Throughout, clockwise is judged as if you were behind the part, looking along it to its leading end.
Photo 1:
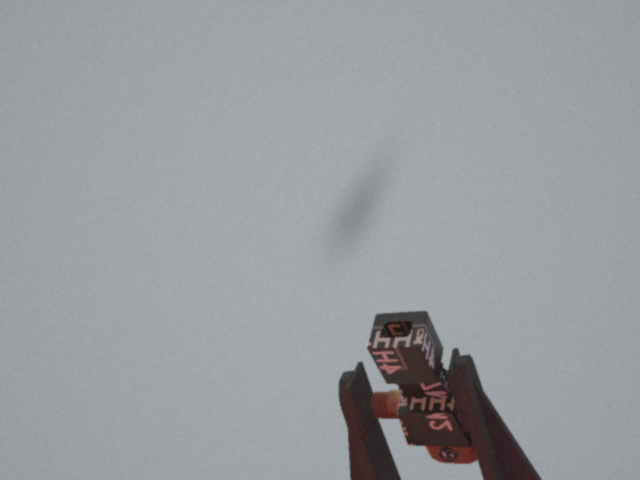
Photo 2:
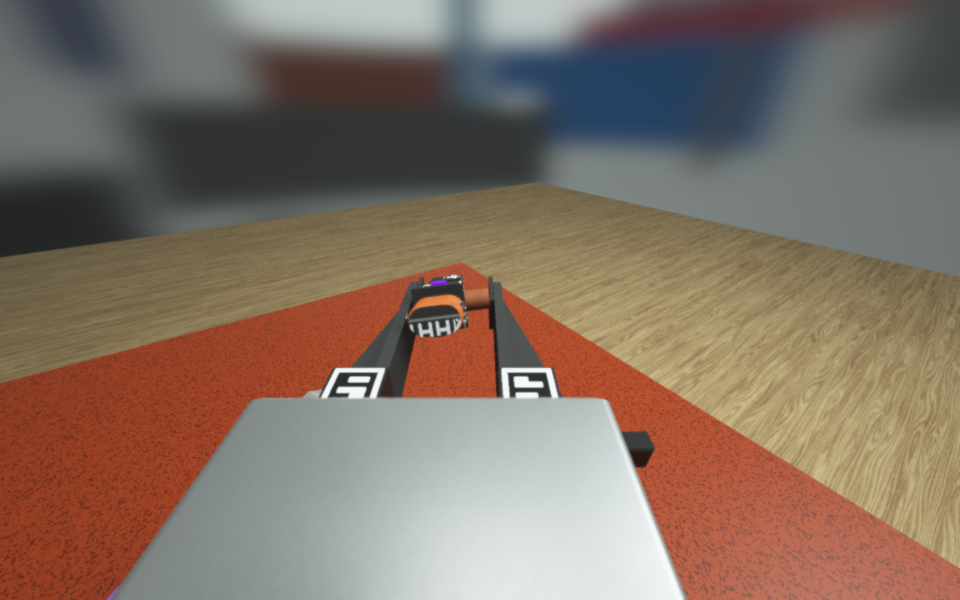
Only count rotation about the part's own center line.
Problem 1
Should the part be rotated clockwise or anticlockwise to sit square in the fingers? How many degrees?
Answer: Clockwise, 7 degrees
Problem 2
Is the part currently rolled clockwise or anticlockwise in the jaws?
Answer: Anticlockwise
